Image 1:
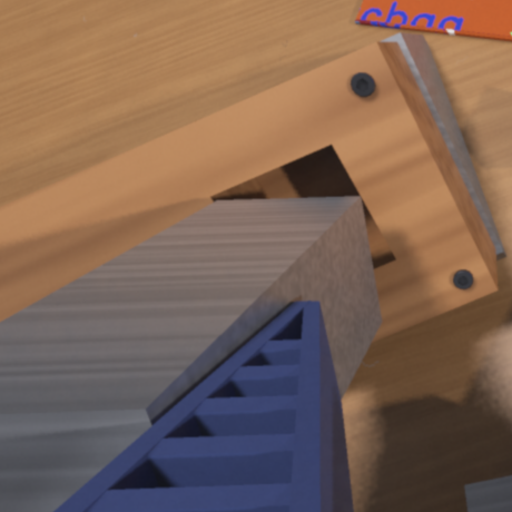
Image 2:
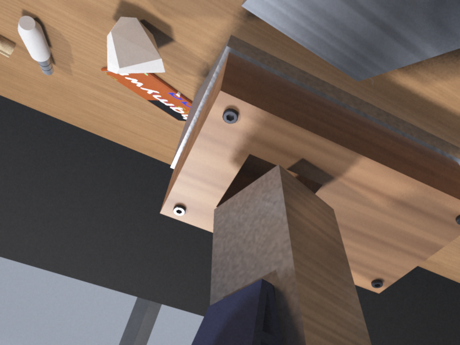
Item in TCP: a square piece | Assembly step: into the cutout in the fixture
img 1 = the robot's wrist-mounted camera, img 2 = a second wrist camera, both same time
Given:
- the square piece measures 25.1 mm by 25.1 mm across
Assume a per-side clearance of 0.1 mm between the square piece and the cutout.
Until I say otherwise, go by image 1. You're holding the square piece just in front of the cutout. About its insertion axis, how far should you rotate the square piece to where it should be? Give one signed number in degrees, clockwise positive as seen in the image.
-20.2°

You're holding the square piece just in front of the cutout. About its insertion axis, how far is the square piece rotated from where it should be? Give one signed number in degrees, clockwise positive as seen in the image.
+20.2°

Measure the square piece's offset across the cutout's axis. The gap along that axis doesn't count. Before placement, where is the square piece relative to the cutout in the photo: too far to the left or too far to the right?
It's too far to the right.

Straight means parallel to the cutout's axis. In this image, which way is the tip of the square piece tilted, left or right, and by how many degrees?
Right, 5.1 degrees

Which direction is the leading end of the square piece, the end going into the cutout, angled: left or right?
right

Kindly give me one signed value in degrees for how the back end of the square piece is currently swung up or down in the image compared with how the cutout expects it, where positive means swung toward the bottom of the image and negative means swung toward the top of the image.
+1.8°

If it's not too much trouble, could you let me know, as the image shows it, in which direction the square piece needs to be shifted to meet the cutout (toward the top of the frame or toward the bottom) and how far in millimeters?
Toward the top of the frame, 4 mm

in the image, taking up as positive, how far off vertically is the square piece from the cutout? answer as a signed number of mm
-4 mm

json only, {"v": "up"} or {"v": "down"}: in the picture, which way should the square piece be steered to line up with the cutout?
{"v": "up"}
